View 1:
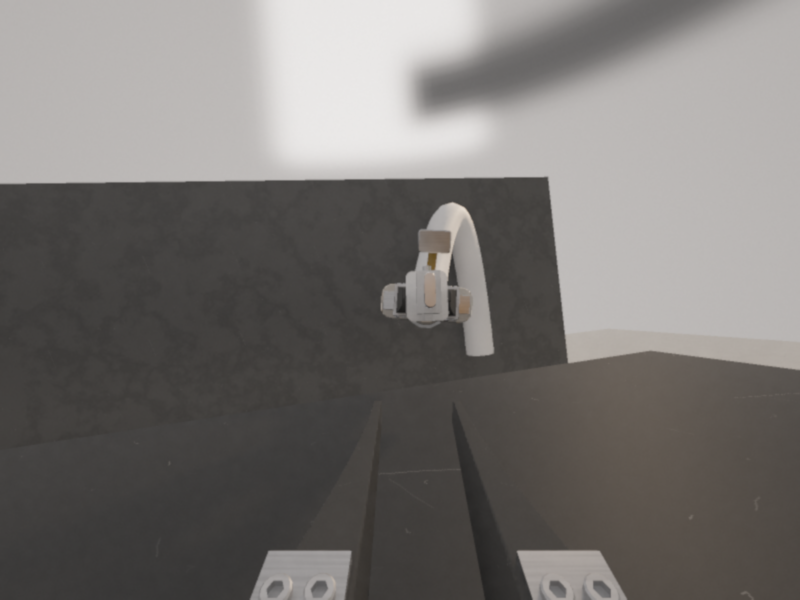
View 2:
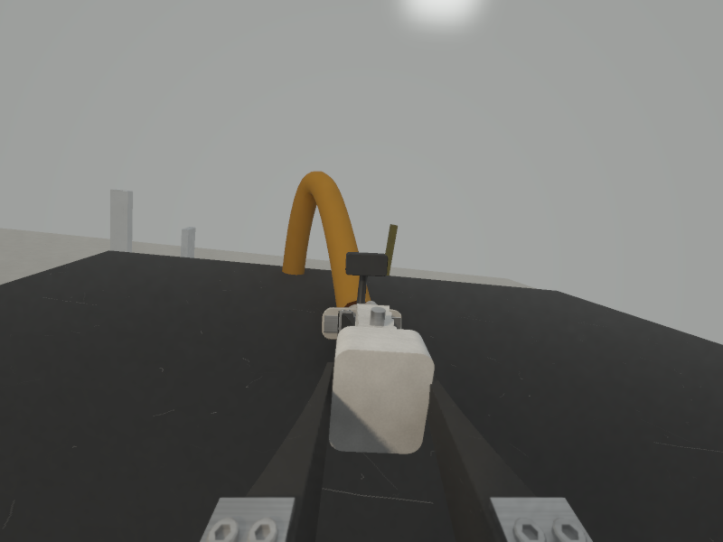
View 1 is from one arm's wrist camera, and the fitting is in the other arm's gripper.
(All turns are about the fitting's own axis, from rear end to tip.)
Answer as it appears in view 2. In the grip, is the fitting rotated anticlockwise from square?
no
